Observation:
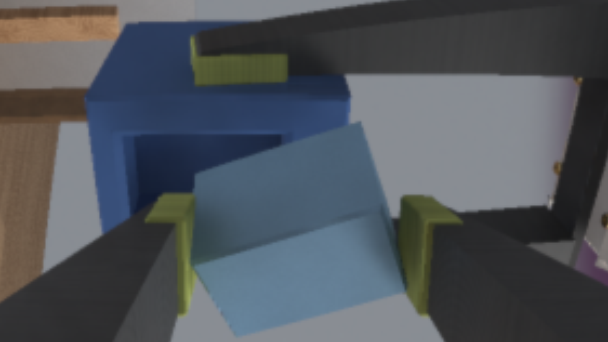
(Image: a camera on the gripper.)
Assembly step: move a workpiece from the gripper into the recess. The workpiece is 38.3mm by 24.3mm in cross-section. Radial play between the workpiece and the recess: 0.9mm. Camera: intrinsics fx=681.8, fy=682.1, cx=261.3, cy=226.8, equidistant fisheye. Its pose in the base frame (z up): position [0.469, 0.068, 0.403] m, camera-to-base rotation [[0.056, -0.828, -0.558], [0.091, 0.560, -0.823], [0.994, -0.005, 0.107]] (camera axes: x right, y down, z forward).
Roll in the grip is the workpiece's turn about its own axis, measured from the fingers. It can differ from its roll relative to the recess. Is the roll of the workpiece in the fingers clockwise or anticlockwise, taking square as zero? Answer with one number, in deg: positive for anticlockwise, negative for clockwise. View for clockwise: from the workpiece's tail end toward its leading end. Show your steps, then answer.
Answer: Across its leading end, its midline runs from [220, 209] to [370, 163]
Square in the fingers, that would run from [213, 187] to [372, 186]
So it's rolled about 21° anticlockwise
So: 21

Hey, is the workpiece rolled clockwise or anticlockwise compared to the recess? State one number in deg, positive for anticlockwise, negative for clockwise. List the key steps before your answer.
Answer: Across its leading end, its midline runs from [220, 209] to [370, 163]
Matched to the recess, that would run from [213, 187] to [372, 186]
So it's rolled about 21° anticlockwise
So: 21

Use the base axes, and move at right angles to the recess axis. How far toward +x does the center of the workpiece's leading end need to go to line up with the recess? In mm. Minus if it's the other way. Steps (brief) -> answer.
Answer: Move to the right ≈ -21.6 mm, along [0.03, 0.08, 1.00]
Move further from the camera ≈ 7.9 mm, along [-1.00, 0.00, 0.03]
x: -21.6 × 0.03 + 7.9 × -1.0 = -8.5 mm
So: -8.5

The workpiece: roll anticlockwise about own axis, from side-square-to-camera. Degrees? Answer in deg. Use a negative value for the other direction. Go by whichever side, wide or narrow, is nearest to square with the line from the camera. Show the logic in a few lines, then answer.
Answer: Across its leading end, its midline runs from [220, 209] to [370, 163]
Square to the camera, that would run from [214, 194] to [373, 178]
So it's rolled about 14° anticlockwise
So: 14

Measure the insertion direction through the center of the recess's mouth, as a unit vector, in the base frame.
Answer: [0.00, -1.00, 0.08]

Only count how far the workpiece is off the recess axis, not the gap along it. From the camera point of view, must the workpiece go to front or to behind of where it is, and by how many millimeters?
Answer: To behind, 7.9 mm

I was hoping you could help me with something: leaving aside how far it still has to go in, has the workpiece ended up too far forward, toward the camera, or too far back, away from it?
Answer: forward

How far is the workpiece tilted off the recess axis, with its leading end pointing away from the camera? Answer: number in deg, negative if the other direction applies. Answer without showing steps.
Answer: -7

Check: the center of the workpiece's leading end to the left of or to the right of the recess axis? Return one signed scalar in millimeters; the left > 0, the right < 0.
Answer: -21.6

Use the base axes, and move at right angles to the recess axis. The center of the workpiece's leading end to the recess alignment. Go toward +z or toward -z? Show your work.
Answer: Move to the right ≈ -21.6 mm, along [0.03, 0.08, 1.00]
Move further from the camera ≈ 7.9 mm, along [-1.00, 0.00, 0.03]
z: -21.6 × 1.0 + 7.9 × 0.03 = -21.4 mm
So: -z

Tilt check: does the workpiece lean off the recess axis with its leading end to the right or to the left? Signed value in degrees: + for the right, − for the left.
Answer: -1

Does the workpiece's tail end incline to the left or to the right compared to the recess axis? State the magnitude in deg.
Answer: 1 degree right
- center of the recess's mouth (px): [203, 184]
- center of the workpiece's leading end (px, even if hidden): [294, 186]
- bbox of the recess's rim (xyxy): [120, 138, 284, 227]
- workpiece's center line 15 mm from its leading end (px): [298, 229]
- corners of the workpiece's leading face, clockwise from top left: [200, 173], [357, 123], [382, 199], [238, 242]
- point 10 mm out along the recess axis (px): [201, 205]
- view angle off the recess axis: 31 degrees
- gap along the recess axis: 13.8 mm
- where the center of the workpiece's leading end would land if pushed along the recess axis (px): [291, 158]
